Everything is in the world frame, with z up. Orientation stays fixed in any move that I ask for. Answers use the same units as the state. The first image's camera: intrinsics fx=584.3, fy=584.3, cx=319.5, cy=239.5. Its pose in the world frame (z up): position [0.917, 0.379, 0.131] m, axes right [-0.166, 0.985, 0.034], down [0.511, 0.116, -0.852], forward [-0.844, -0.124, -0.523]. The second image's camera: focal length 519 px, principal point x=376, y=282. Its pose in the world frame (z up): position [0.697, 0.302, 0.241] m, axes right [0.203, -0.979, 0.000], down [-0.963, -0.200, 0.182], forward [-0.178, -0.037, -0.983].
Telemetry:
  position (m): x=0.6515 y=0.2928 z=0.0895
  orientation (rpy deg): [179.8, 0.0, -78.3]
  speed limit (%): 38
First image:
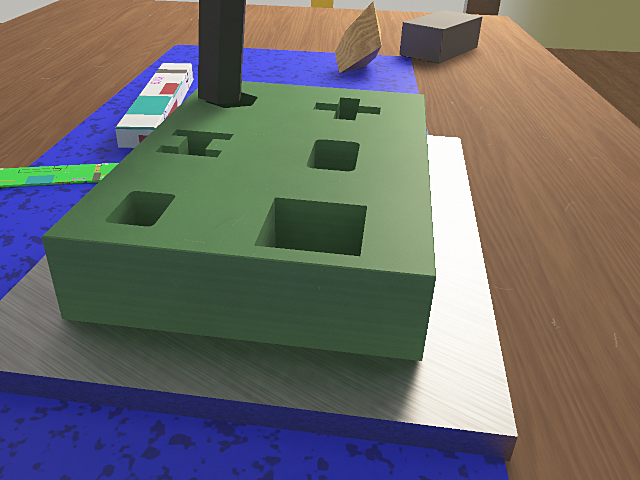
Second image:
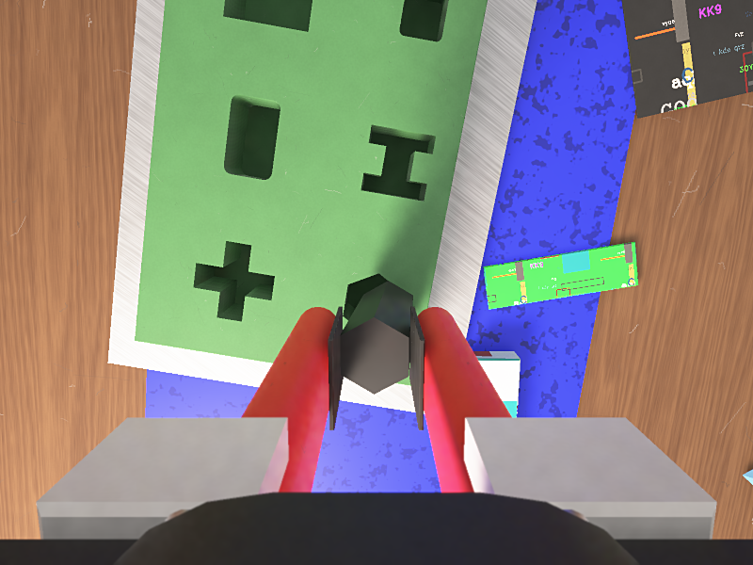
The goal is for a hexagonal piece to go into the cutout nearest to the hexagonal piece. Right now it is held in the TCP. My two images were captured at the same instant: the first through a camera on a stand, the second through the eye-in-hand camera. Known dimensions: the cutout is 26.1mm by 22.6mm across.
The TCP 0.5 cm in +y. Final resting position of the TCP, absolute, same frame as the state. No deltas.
x=0.6515 y=0.2978 z=0.0895
